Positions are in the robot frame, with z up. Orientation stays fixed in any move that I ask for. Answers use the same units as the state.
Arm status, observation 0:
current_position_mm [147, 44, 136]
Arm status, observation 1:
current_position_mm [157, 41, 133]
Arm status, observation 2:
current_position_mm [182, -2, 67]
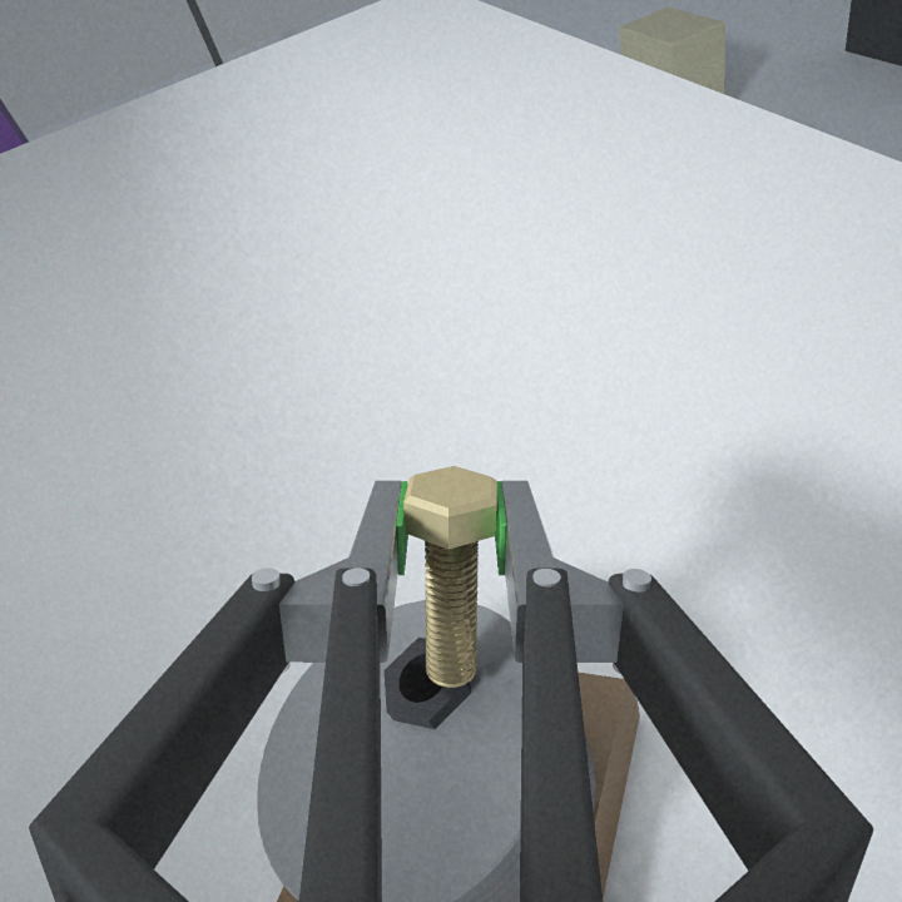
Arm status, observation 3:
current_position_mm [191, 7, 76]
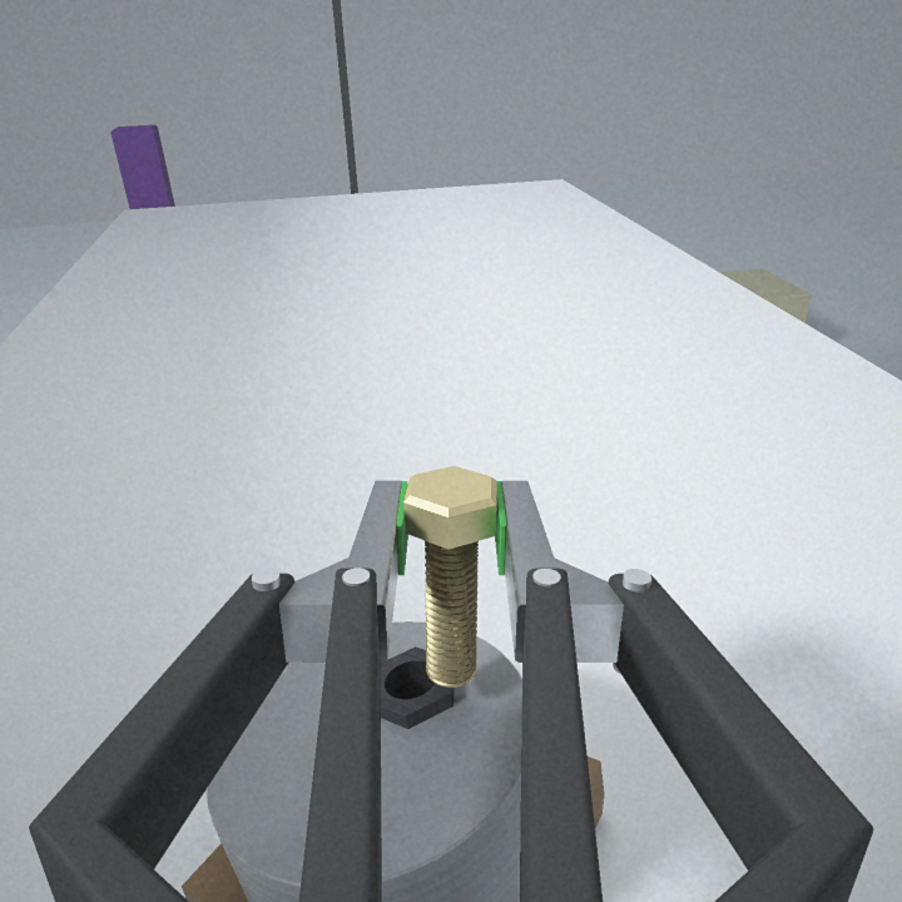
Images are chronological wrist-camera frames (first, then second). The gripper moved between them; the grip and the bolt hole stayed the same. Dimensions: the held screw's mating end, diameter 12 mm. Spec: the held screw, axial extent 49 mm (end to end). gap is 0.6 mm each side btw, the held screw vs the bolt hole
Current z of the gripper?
76

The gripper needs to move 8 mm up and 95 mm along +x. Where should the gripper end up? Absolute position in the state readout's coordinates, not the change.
[286, 7, 84]

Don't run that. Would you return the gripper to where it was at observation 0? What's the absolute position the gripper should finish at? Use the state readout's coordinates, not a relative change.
[147, 44, 136]
